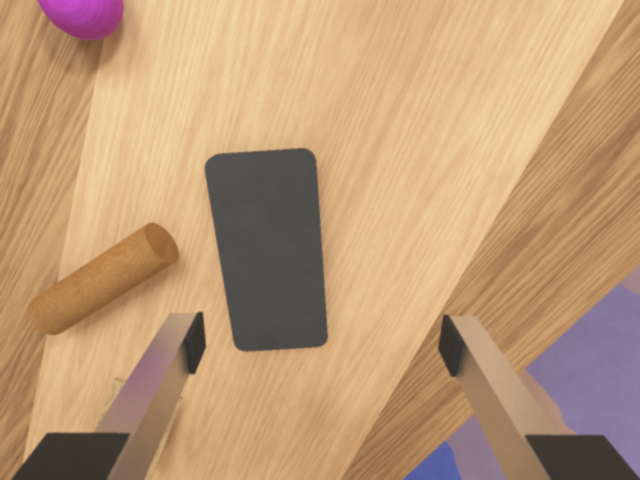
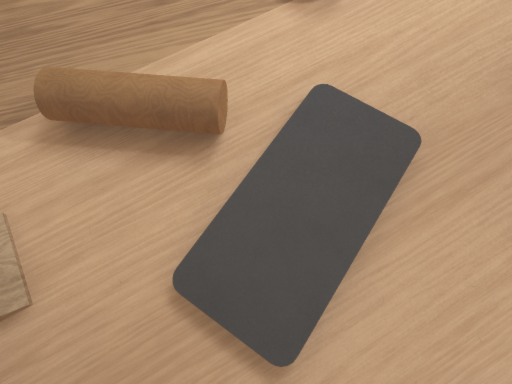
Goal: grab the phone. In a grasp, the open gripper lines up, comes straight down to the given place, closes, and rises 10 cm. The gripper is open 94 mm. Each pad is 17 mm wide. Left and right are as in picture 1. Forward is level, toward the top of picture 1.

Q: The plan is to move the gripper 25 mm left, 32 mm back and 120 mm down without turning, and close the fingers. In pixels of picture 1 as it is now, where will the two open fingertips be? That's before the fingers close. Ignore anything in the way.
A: [217, 270] and [349, 272]

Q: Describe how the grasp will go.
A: The fingers miss it, and close on air.

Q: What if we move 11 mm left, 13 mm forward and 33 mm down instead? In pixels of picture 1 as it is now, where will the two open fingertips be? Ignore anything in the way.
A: [196, 264] and [398, 267]

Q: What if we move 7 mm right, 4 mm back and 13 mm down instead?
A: [230, 319] and [446, 322]

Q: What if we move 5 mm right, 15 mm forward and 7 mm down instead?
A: [217, 287] and [451, 291]

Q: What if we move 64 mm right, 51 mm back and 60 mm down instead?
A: [349, 343] and [507, 345]
